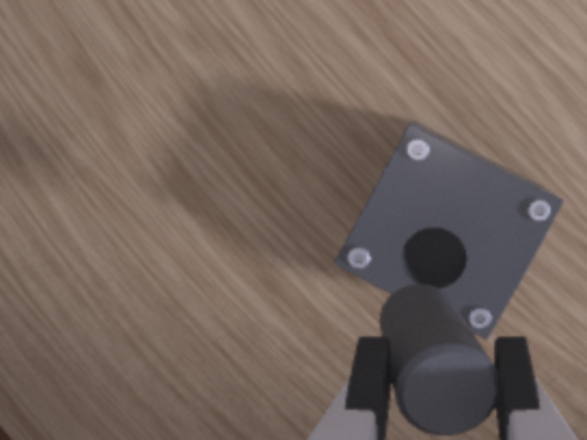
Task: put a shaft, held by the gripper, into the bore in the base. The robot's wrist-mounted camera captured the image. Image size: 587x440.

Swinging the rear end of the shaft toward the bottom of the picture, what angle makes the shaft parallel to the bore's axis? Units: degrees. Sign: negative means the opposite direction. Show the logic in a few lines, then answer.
Tip at [417, 318]
30 mm back along its center line: [435, 361]
If it were straight, that would be at [412, 362]
The difference has a component of 1.2 px toward the top of the picture
At about 4.69 px/mm, that's 1.2 / 4.69 = 0.3 mm
Its rear end leans asin(0.3 / 30) = 1° that way, so its tip points toward the bottom of the picture
So: 1
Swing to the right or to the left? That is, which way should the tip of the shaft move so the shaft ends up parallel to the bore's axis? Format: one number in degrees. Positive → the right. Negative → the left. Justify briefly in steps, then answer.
Tip at [417, 318]
30 mm back along its center line: [435, 361]
If it were straight, that would be at [412, 362]
The difference has a component of 23.3 px to the right
At about 5.32 px/mm, that's 23.3 / 5.32 = 4.4 mm
Its rear end leans asin(4.4 / 30) = 8° that way, so its tip points to the left
So: 8
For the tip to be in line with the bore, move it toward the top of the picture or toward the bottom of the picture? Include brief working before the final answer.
Tip at [417, 318], bore at [434, 258]
Gap along the axis ≈ 35.2 mm
Pushed straight in, it lands at [422, 283]
Its miss has a component of 24.9 px toward the bottom of the picture
Scale that way ≈ 3.39 px/mm
Offset = 24.9 / 3.39 = 7.3 mm
So: up
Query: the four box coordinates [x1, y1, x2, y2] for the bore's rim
[401, 227, 466, 289]
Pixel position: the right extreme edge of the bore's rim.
[466, 258]
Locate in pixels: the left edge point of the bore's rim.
[401, 258]
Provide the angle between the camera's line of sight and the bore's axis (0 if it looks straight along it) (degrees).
12°
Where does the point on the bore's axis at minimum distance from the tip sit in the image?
[432, 289]
